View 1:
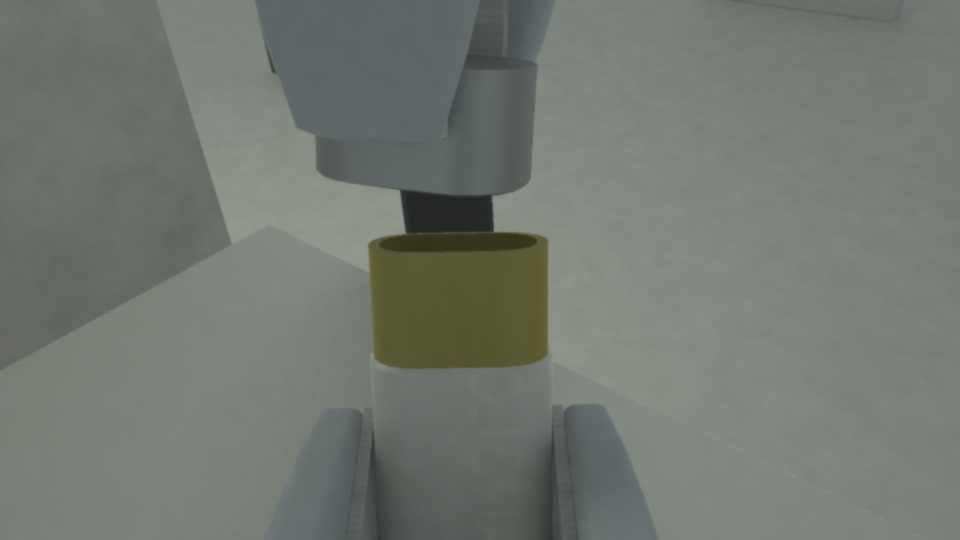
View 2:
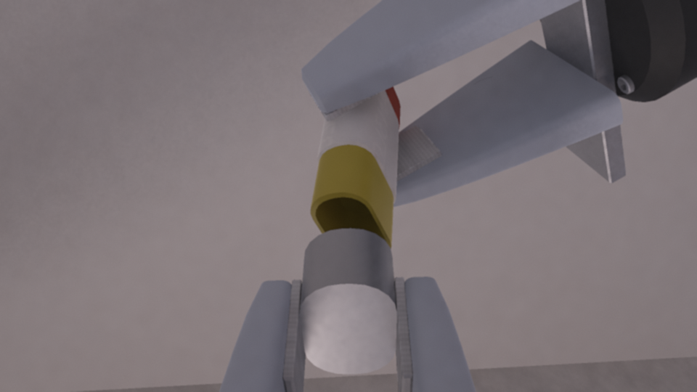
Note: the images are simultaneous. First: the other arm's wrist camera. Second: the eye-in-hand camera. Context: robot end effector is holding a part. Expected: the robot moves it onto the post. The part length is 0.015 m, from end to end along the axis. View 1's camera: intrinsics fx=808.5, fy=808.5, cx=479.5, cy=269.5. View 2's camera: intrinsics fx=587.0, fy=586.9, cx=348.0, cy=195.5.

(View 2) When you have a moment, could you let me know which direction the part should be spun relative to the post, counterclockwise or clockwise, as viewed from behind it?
Counterclockwise

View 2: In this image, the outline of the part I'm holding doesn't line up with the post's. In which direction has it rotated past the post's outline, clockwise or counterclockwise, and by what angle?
Clockwise, 20°.

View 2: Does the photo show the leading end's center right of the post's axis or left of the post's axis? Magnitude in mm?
0.5 mm right

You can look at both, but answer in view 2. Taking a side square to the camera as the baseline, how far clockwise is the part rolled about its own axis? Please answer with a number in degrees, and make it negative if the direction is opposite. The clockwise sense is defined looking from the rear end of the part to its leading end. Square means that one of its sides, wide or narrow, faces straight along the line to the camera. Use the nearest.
-2

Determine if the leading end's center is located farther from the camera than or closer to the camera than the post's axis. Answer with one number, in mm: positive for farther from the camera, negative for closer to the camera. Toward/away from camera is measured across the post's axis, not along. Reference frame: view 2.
4.9

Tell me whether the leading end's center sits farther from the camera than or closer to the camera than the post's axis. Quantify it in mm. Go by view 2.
4.9 mm farther

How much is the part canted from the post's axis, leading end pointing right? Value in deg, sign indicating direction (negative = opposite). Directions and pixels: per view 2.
-5

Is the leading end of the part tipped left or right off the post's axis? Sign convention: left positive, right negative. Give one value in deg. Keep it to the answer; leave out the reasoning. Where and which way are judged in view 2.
5

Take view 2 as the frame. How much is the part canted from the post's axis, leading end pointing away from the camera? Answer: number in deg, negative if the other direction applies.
6

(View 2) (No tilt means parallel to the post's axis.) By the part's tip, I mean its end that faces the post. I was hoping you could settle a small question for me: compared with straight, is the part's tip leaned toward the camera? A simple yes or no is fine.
No
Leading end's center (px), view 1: (422, 174)
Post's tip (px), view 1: (458, 242)
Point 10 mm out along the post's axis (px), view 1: (456, 167)
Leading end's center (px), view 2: (349, 275)
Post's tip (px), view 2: (351, 230)
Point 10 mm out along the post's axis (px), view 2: (347, 265)
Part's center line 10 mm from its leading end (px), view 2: (349, 312)
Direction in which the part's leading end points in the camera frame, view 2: [0.00, -0.64, 0.77]
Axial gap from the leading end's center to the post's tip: 9.0 mm
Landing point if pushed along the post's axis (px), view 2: (352, 244)
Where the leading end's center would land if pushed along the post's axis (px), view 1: (425, 240)
